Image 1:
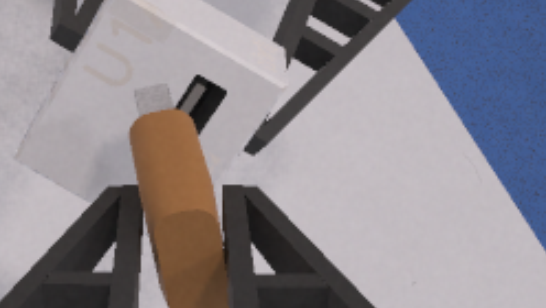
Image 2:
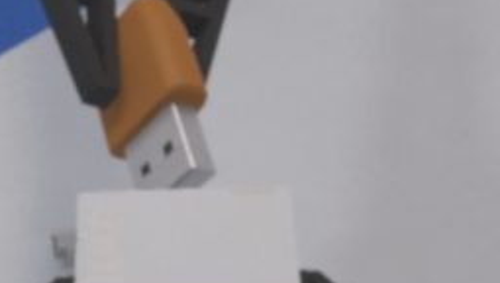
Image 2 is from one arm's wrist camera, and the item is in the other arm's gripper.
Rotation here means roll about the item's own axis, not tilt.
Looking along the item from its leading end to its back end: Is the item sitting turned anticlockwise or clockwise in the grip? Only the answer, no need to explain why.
Clockwise
